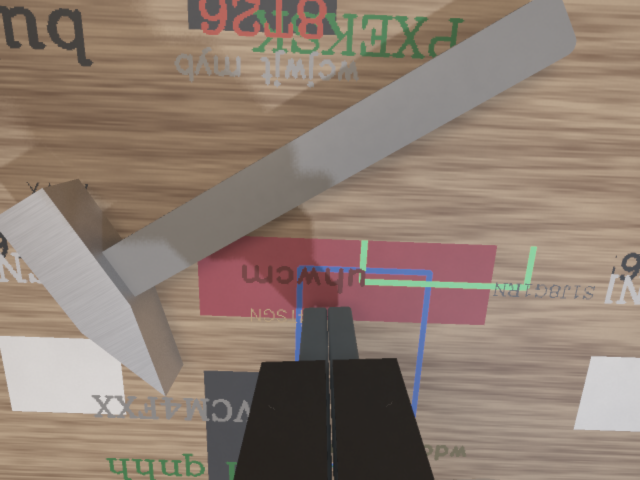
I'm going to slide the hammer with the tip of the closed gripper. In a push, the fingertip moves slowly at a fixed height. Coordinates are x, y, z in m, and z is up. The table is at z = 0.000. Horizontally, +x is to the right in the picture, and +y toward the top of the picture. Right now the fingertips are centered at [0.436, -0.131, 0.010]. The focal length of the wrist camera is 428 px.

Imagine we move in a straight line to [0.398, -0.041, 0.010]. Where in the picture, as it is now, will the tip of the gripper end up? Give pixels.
[220, 84]

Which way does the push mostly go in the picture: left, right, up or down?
up

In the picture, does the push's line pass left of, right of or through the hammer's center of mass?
Right of it

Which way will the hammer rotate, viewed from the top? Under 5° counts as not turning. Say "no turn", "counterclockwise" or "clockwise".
counterclockwise

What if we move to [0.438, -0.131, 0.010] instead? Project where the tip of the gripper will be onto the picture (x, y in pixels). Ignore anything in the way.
[332, 319]

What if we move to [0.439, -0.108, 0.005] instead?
[334, 261]

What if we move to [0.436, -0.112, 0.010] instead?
[327, 274]

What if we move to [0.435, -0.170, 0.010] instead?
[325, 400]

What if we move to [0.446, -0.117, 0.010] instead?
[352, 287]
